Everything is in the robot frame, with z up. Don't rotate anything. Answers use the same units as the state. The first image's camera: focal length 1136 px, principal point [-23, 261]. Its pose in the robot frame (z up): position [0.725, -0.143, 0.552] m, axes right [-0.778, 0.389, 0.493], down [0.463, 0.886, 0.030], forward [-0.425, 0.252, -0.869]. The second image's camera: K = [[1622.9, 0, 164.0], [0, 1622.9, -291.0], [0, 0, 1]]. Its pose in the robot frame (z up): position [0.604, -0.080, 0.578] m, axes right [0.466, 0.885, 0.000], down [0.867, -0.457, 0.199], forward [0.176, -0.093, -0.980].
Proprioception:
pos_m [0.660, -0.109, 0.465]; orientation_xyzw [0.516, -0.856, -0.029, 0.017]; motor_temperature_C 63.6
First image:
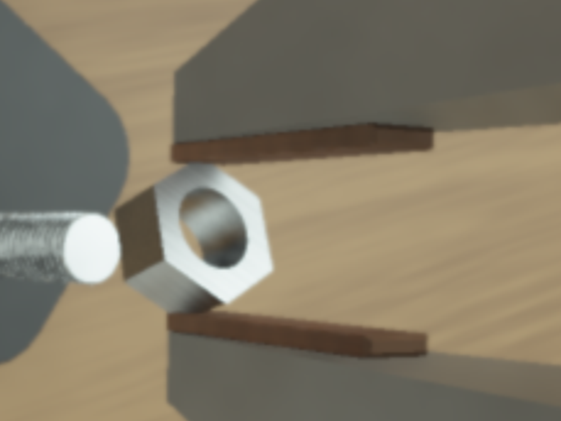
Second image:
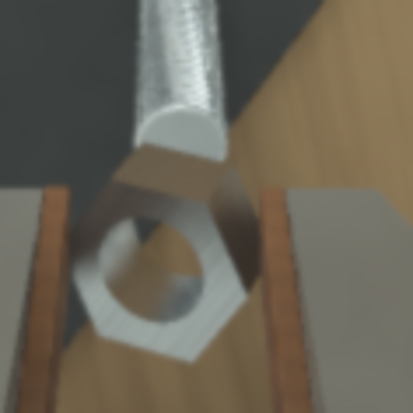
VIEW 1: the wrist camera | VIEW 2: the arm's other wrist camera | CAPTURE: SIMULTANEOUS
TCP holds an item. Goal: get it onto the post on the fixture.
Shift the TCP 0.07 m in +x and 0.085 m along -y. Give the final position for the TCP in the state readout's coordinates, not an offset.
[0.730, -0.194, 0.465]

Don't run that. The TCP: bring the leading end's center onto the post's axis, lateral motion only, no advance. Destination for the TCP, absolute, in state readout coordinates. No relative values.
[0.660, -0.109, 0.465]
